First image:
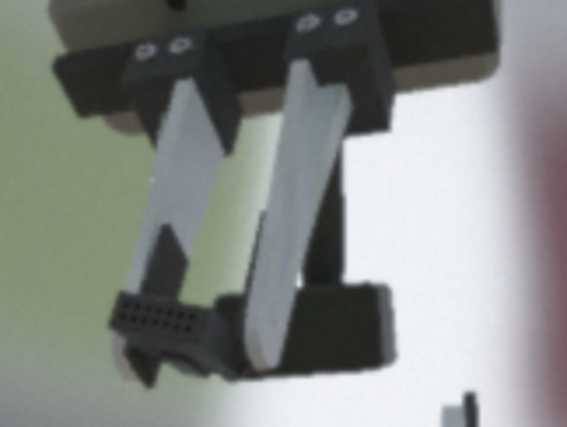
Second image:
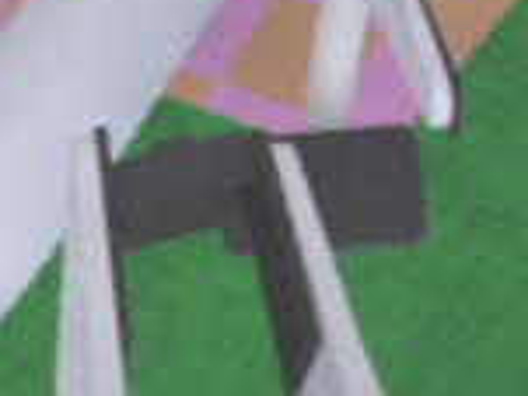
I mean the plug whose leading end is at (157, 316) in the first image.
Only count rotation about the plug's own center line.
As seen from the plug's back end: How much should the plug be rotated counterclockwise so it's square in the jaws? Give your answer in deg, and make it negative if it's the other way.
-17
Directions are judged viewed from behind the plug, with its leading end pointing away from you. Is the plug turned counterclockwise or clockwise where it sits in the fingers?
counterclockwise
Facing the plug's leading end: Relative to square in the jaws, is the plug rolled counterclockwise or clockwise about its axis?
clockwise
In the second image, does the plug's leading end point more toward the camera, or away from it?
away
